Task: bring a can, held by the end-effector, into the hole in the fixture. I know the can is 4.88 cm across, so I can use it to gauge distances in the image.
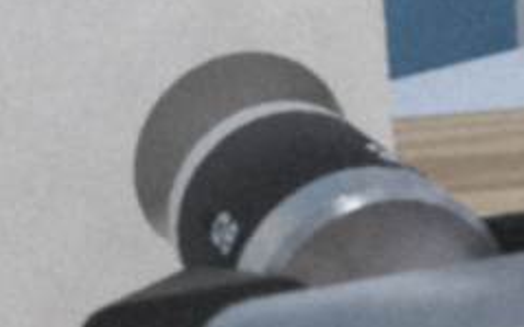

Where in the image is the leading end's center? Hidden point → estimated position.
(273, 207)
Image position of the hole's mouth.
(243, 162)
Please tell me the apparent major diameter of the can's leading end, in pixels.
204
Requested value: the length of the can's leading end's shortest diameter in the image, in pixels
182
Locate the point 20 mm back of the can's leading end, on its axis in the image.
(303, 237)
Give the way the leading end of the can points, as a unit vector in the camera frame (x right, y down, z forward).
[-0.17, -0.33, 0.93]
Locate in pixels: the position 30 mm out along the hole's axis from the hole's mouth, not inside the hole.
(282, 200)
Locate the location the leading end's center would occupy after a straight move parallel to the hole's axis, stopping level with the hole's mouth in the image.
(231, 165)
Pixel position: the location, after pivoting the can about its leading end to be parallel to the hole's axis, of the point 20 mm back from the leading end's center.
(304, 237)
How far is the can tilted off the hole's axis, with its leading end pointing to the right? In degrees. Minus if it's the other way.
0
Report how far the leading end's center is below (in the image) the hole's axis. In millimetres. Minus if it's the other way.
0.5
